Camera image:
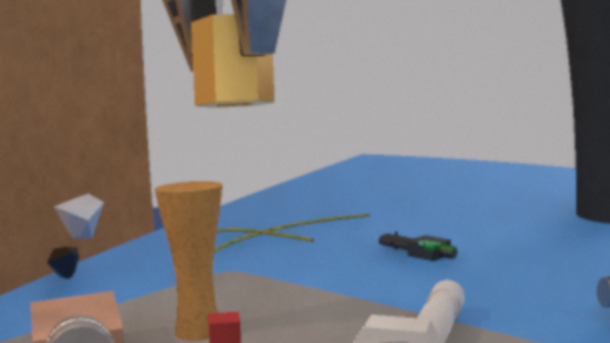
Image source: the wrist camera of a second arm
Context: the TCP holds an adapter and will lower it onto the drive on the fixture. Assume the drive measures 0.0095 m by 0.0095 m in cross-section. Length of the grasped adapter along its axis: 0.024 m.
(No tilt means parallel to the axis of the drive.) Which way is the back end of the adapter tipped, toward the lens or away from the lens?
Away from the lens

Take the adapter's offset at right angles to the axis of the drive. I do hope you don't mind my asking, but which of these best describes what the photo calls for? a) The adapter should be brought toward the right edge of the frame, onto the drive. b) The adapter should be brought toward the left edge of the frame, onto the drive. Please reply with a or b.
b

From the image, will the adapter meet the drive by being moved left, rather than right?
Yes

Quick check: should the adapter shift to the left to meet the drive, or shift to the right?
It should shift to the left.
